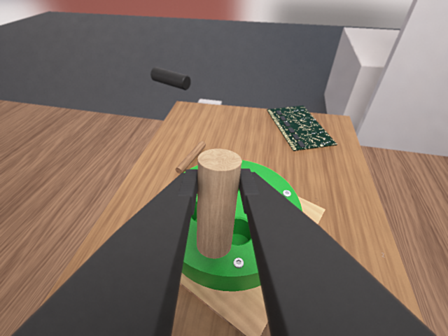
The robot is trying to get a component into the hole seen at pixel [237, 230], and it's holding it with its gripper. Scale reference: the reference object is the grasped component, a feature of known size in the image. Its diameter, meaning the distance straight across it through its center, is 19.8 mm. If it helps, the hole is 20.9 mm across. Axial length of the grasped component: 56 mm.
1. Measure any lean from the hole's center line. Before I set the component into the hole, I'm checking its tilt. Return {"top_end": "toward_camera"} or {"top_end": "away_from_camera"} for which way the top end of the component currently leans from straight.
{"top_end": "away_from_camera"}

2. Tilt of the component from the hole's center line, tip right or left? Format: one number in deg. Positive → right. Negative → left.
-4

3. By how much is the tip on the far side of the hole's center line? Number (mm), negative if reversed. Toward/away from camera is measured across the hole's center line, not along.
-21

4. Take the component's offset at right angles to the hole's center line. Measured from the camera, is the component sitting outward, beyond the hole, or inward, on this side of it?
Inward

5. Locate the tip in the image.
(214, 243)

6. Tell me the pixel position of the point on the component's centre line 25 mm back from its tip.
(216, 211)

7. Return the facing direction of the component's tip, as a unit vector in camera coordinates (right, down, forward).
[-0.07, 0.85, 0.53]

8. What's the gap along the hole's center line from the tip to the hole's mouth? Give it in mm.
19 mm

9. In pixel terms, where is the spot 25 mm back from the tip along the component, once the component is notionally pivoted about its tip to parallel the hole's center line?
(212, 218)

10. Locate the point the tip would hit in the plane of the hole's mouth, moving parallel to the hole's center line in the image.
(215, 259)
